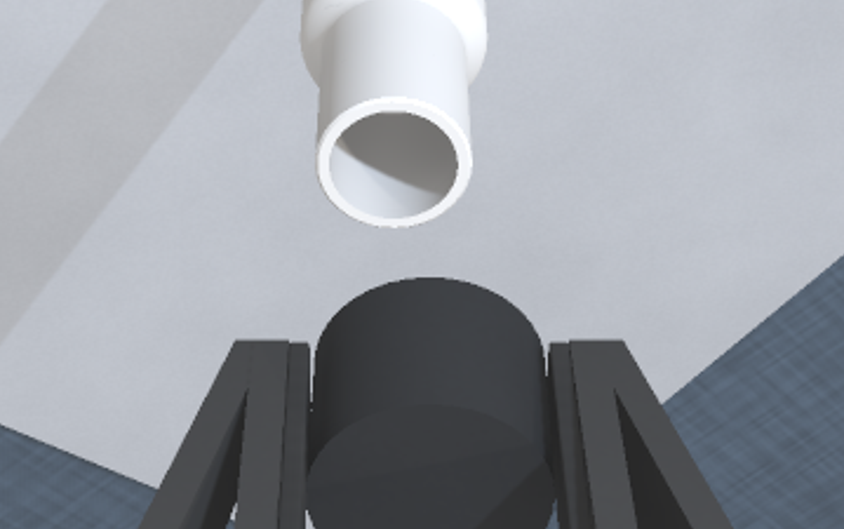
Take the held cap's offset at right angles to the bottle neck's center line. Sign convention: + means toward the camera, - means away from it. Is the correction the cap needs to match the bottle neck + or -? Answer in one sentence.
The correction is -.

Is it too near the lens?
Yes

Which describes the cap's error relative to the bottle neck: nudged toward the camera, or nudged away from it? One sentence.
It's nudged toward the camera.

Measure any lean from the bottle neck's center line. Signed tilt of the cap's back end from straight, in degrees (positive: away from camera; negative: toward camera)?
+2°

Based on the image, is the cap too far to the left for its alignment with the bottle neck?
No

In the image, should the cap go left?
Yes

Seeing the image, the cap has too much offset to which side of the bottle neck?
The right
